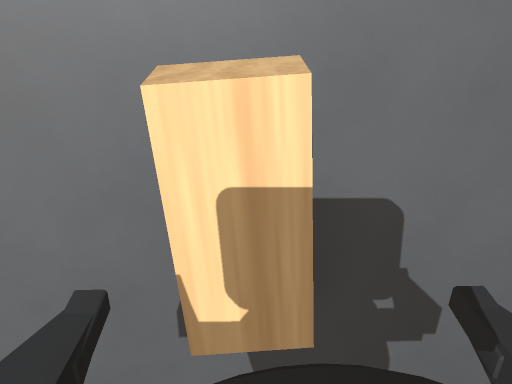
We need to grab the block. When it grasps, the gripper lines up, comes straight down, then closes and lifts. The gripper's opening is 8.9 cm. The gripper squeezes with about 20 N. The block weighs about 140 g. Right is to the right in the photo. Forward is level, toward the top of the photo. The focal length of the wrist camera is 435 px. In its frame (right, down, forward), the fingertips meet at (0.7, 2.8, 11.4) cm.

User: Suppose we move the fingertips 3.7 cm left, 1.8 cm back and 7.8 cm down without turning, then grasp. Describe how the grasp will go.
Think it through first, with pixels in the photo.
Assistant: Open fingertips: (79, 211) and (283, 210)
Their height above the table: 1.1 cm
Way in: a finger hits the block at (290, 231).
Answer: A finger hits the block on the way in.

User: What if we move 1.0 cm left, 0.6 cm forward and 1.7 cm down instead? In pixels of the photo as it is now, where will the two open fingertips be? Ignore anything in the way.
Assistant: (88, 244) and (397, 242)
